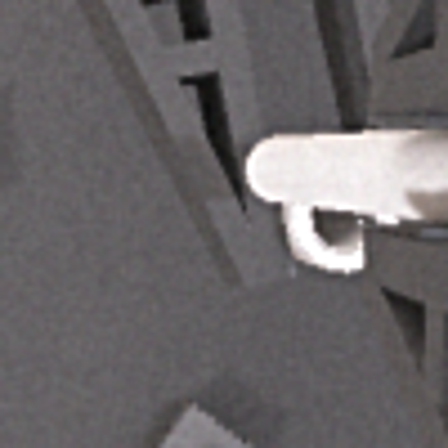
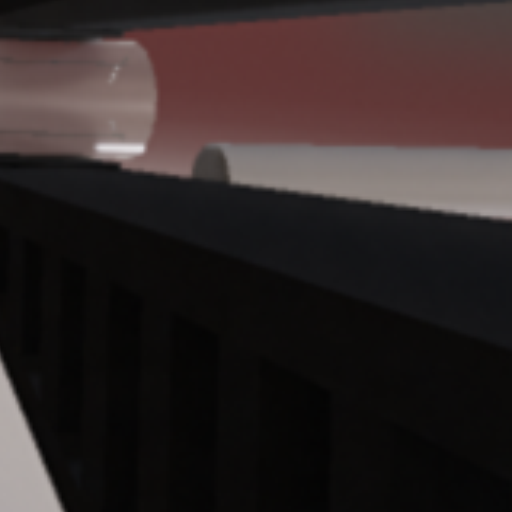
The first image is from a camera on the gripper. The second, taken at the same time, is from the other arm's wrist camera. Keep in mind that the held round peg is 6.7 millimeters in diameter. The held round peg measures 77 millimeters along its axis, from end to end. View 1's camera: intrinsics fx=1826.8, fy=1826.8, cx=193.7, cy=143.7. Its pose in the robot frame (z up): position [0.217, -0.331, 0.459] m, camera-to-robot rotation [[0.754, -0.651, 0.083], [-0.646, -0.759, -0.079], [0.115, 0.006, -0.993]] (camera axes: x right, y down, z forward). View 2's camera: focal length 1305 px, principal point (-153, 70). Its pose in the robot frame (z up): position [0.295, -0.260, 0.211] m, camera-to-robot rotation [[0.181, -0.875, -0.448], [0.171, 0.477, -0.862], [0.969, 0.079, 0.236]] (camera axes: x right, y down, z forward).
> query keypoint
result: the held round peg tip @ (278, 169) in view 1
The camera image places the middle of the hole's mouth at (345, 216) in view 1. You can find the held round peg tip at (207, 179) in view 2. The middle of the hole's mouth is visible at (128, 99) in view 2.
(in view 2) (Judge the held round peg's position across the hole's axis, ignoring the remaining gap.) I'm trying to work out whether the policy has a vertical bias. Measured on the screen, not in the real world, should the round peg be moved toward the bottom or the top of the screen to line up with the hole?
Top
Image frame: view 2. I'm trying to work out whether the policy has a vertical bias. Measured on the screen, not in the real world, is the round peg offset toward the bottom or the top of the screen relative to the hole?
Bottom
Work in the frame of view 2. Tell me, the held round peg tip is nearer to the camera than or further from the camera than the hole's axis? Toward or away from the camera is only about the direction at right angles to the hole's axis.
nearer
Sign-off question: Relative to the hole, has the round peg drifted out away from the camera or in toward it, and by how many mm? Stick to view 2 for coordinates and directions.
In toward the camera, 6 mm
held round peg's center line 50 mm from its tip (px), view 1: (412, 174)
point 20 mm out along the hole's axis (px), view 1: (396, 223)
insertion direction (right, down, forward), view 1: [-0.16, 0.01, 0.99]
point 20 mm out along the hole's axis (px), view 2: (311, 104)
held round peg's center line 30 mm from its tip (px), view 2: (483, 182)
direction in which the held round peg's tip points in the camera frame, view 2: [-0.97, -0.03, -0.23]
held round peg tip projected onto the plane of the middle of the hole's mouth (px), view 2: (159, 178)
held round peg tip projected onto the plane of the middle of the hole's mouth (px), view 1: (268, 169)
